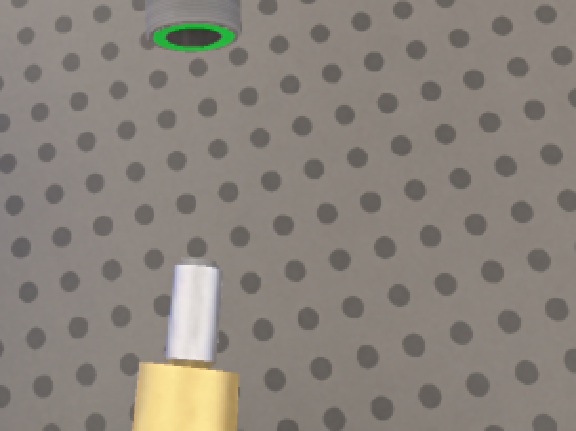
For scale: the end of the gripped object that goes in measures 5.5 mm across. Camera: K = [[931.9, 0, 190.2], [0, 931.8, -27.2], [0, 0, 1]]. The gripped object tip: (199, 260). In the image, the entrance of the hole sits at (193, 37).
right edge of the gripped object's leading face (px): (217, 262)
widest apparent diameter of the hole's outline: 56 px
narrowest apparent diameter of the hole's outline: 20 px
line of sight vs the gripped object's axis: 83°
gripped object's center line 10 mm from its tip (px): (190, 358)
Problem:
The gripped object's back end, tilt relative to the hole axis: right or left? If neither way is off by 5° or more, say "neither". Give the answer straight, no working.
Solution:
left
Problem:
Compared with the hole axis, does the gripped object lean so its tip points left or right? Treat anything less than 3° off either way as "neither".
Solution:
right
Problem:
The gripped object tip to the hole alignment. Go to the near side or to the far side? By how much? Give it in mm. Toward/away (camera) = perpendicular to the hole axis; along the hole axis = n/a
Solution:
11.7 mm to the near side
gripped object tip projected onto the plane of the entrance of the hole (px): (195, 70)
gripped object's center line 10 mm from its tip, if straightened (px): (201, 358)
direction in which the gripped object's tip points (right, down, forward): [0.10, -0.91, 0.40]
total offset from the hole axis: 11.7 mm
